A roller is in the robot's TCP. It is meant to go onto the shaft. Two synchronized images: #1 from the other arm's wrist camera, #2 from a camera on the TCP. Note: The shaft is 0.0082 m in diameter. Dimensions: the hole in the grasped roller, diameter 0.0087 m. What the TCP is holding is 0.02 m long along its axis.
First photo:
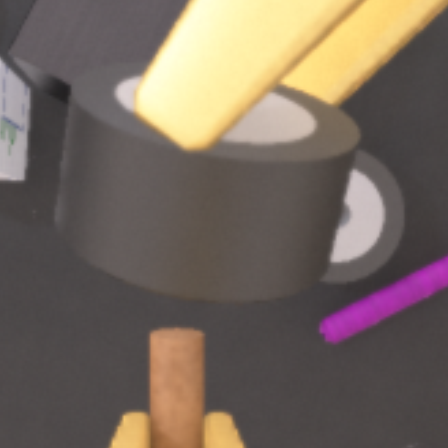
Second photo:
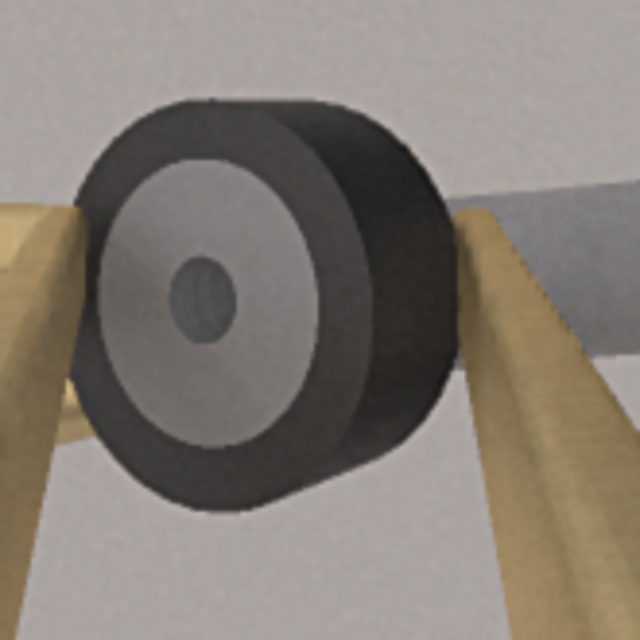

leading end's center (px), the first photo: [192, 236]
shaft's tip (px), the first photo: [177, 333]
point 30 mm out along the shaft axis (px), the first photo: [177, 139]
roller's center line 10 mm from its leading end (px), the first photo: [203, 174]
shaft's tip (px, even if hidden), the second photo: [387, 269]
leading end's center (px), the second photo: [309, 280]
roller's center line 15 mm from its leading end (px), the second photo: [233, 294]
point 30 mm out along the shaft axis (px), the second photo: [328, 240]
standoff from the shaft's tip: 15.8 mm
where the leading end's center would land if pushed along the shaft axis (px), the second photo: [342, 292]
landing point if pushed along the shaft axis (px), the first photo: [192, 342]
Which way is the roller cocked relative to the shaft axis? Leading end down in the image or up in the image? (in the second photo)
up
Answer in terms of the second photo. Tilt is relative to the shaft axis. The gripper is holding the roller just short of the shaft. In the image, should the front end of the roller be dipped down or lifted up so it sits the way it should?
down
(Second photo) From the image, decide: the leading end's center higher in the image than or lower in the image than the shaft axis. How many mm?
2.6 mm lower
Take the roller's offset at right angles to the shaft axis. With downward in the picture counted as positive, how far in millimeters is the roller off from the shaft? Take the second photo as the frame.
+2.6 mm
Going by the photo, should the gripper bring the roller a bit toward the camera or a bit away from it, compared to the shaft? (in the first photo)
A bit away from the camera, 6.0 mm.
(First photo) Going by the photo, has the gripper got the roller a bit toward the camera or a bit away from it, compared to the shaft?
A bit toward the camera, 6.0 mm.
